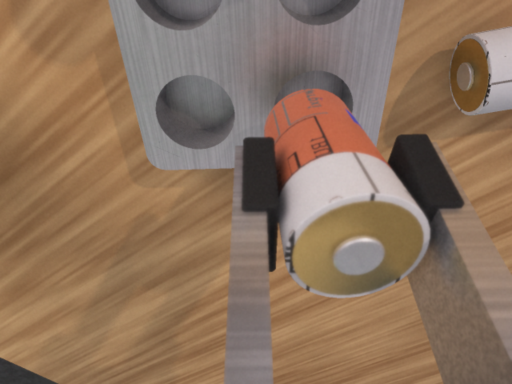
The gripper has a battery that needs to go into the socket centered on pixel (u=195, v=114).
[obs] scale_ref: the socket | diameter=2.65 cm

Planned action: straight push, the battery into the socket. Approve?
No. Swing the battery's rear end 2.9 deg left, pivoting on its tip. Shift the battery 35.5 mm left and 2.9 mm to the far side. Then guide it straight in.
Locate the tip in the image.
(307, 131)
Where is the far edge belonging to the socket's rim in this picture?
(197, 149)
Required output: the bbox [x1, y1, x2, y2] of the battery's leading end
[264, 88, 350, 168]
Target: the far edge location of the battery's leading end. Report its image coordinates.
(302, 168)
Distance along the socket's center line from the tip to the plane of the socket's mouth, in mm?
15.7 mm
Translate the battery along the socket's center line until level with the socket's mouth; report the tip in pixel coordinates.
(301, 110)
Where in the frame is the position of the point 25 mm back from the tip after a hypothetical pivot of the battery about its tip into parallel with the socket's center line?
(320, 177)
